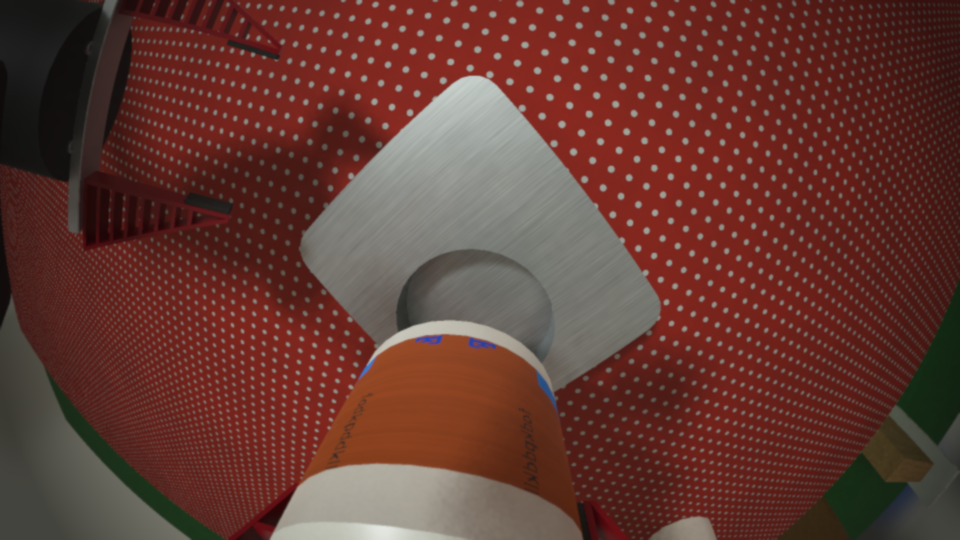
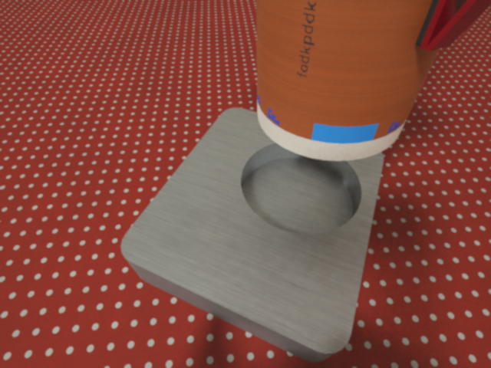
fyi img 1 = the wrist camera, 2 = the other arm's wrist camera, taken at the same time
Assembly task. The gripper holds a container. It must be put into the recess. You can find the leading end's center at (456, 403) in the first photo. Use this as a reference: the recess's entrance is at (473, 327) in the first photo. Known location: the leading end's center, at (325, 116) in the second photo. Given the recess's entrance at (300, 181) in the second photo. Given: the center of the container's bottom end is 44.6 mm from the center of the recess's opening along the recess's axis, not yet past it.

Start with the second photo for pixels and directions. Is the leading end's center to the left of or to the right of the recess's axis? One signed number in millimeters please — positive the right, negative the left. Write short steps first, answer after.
Leading end at (325, 116), recess at (300, 181)
Gap along the axis ≈ 44.6 mm
Pushed straight in, it lands at (308, 178)
Its miss has a component of 6.9 px to the right
Scale that way ≈ 1.76 px/mm
Offset = 6.9 / 1.76 = 3.9 mm
Final answer: +3.9
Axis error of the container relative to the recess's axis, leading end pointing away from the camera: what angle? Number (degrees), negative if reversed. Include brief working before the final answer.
If it were straight, the container would be seen about 54° from end-on
It's seen about 55° from end-on
Its rear end leans 55 - 54 = 1° further from the camera, so its leading end points nearer to the camera
Final answer: -1
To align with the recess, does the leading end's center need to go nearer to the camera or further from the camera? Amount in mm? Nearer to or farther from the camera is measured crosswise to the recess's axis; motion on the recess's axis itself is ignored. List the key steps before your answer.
The second photo: leading end at (325, 116), recess at (300, 181)
The first photo: leading end at (456, 403), recess at (473, 327)
Let g be the gap along the axis, d the offset away from the second photo's camera, and s the offset to the right in the second photo
s ≈ 4.0 mm
In the second photo it looks 31.7 mm out along the axis: 0.65 g + 0.76 d - 0.01 s = 31.7
In the first photo it looks 1.1 mm across the axis (right is positive): 0.86 d - 0.5 s = 1.1
Solving: g = 44.6 mm, d = 3.6 mm
Final answer: 3.6 mm nearer
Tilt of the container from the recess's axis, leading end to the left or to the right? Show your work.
Leading end at (325, 116)
30 mm back along its center line: (339, 49)
If it were straight, that would be at (344, 51)
The difference has a component of 4.9 px to the left
At about 2.73 px/mm, that's 4.9 / 2.73 = 1.8 mm
Its rear end leans asin(1.8 / 30) = 3° that way, so its leading end points to the right
Final answer: Right
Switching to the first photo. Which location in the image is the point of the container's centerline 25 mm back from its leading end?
(447, 458)
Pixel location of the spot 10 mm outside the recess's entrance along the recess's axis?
(470, 338)
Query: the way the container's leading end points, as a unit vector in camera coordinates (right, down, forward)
[0.03, -0.29, 0.96]
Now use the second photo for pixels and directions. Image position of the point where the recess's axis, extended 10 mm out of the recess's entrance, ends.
(303, 169)
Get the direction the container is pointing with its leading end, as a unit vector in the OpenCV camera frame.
[0.04, 0.66, 0.75]
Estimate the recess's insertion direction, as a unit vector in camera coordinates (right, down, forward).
[-0.01, 0.62, 0.78]
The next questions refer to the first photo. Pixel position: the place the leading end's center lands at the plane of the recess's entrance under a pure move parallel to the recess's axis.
(473, 338)
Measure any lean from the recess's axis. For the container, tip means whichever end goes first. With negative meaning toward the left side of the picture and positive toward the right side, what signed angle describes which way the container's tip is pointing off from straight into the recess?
-3°
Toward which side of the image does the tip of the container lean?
Left
